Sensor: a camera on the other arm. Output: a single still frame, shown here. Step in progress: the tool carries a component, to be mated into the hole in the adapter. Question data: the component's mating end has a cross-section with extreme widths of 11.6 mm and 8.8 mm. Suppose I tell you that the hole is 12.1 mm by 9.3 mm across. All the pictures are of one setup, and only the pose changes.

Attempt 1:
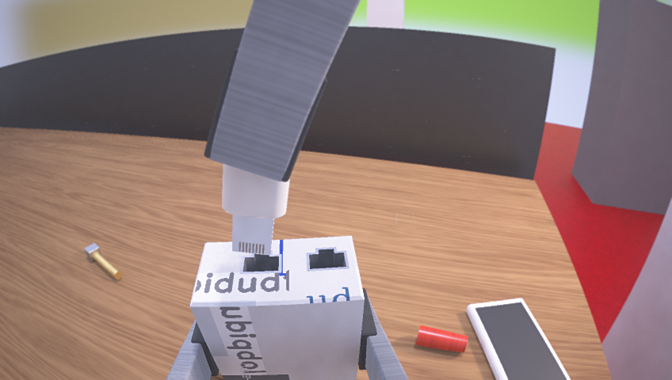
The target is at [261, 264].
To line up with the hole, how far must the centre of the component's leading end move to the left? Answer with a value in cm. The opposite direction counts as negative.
-0.18

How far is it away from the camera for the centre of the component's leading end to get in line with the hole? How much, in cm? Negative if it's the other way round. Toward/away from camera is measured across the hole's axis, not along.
0.52
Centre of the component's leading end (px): [252, 247]
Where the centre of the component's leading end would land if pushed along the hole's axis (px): [257, 275]

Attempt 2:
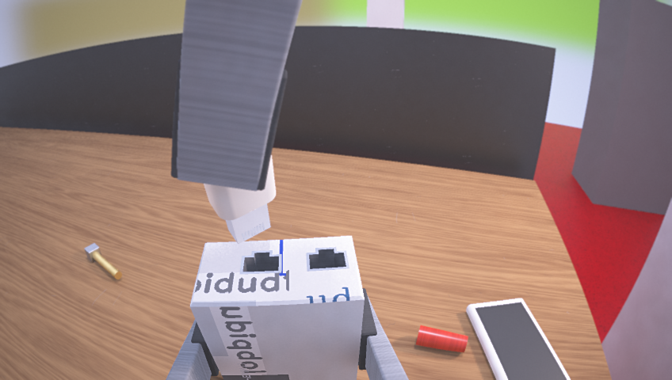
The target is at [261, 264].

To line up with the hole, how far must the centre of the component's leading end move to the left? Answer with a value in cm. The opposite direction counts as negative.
-0.17
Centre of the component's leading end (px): [249, 229]
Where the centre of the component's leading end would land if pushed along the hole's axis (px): [256, 264]

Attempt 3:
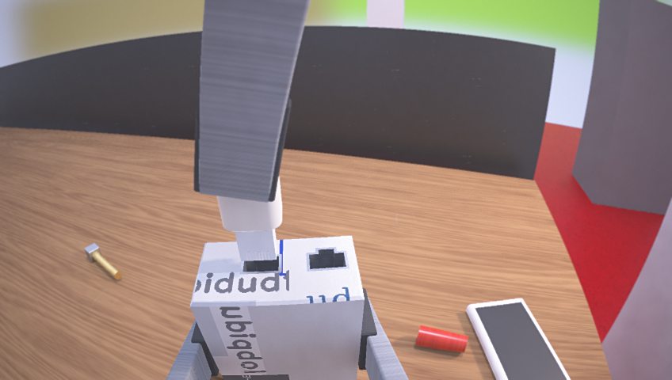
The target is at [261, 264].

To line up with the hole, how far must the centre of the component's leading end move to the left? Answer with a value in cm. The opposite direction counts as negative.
0.00

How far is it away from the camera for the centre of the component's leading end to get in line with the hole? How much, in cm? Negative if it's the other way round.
0.00
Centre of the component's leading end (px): [259, 254]
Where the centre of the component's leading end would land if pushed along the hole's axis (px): [261, 264]

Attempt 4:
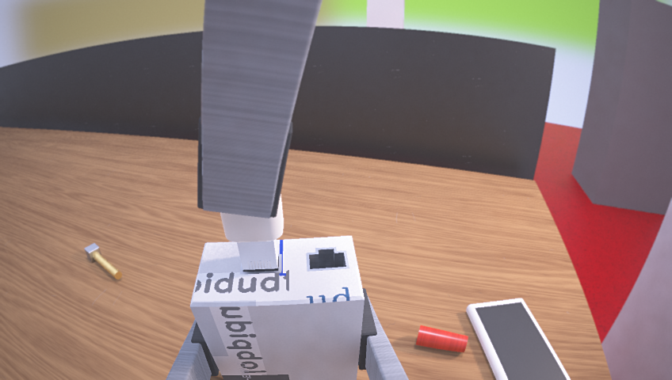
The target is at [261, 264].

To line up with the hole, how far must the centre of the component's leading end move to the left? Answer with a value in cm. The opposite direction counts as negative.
0.00

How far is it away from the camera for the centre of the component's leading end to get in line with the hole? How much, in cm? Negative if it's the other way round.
0.00
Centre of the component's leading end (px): [260, 262]
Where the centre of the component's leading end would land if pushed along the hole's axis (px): [261, 264]

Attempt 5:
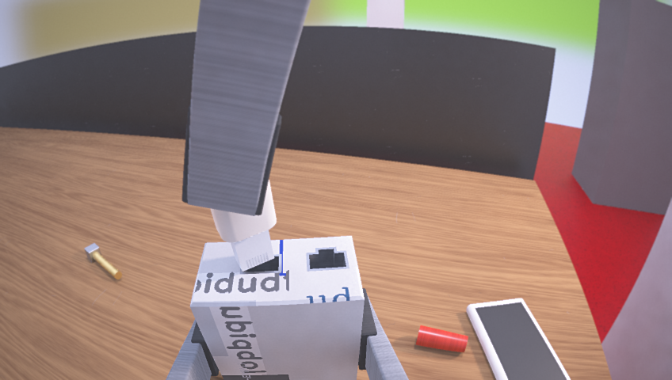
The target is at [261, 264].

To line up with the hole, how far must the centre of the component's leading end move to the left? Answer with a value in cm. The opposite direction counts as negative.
-0.17
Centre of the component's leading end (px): [255, 259]
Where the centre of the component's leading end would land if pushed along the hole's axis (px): [255, 264]

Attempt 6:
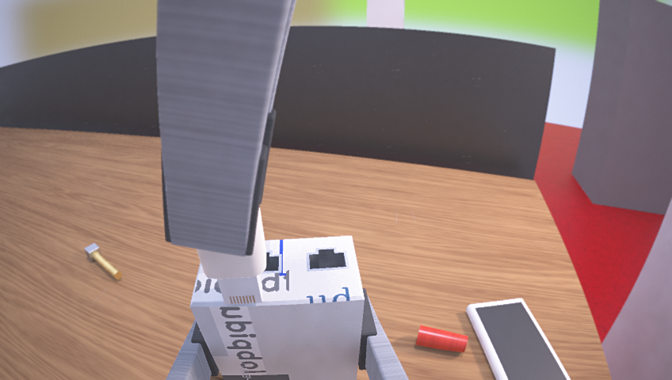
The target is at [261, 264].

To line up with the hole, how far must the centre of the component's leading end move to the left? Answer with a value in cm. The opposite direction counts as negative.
-0.77

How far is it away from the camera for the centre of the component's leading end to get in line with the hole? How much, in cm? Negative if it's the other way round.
1.28
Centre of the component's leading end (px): [244, 296]
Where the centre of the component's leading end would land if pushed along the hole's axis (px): [244, 296]

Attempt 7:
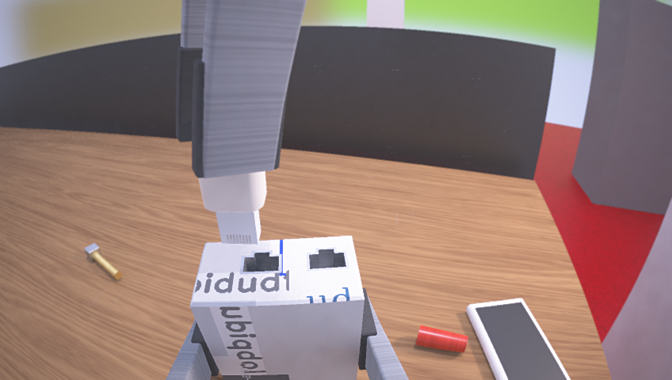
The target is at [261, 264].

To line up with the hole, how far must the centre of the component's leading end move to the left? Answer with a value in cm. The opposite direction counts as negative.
-0.47
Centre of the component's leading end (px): [241, 237]
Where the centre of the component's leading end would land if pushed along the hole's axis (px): [247, 264]
